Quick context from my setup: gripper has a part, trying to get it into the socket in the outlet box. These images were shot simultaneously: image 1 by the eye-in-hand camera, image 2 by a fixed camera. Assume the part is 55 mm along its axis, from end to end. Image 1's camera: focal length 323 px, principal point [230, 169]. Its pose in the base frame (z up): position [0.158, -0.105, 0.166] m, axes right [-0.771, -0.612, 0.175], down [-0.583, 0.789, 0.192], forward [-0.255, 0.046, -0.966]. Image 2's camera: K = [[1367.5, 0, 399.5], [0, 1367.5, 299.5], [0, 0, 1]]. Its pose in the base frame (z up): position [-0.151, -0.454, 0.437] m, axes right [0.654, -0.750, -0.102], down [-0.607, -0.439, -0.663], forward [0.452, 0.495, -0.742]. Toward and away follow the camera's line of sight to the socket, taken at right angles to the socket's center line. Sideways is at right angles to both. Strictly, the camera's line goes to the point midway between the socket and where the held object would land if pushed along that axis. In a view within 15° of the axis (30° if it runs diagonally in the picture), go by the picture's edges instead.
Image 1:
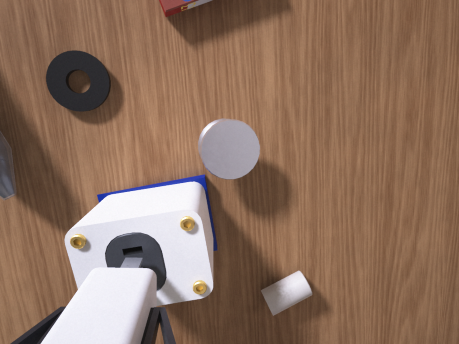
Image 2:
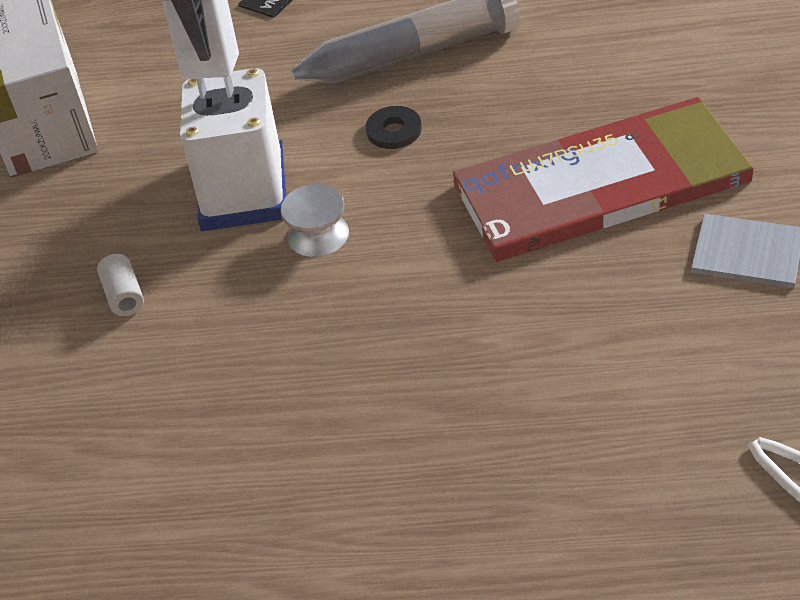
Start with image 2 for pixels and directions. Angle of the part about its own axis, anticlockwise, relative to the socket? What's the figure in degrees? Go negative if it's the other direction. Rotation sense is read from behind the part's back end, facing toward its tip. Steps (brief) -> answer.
Across its tip, its midline runs from [202, 95] to [232, 94]
Matched to the socket, that would run from [201, 96] to [233, 92]
So it's rolled about 12° clockwise
So: -12
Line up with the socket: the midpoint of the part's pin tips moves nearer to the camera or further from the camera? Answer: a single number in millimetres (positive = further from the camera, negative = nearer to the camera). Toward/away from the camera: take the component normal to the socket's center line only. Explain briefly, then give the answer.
Image 2: tip at [217, 94], socket at [222, 100]
Image 1: tip at [134, 274], socket at [136, 265]
Let g be the gap along the axis, d the offset away from image 2's camera, and s the offset to the right in image 2
s ≈ -1.7 mm
In image 2 it looks 3.2 mm out along the axis: 0.86 g + 0.52 d = 3.2
In image 1 it looks 0.8 mm across the axis (right is positive): -0.74 d - 0.67 s = 0.8
Solving: g = 3.4 mm, d = 0.5 mm
So: -0.5
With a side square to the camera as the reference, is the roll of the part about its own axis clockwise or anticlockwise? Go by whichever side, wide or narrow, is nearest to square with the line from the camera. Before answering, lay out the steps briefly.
Across its tip, its midline runs from [202, 95] to [232, 94]
Square to the camera, that would run from [202, 98] to [232, 91]
So it's rolled about 19° clockwise
So: clockwise
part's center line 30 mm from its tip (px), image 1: [111, 328]
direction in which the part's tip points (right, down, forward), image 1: [-0.06, -0.21, 0.98]
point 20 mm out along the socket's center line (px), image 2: [213, 62]
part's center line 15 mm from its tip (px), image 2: [210, 66]
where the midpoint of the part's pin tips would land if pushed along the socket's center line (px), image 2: [218, 101]
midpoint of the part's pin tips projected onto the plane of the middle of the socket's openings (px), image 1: [136, 269]
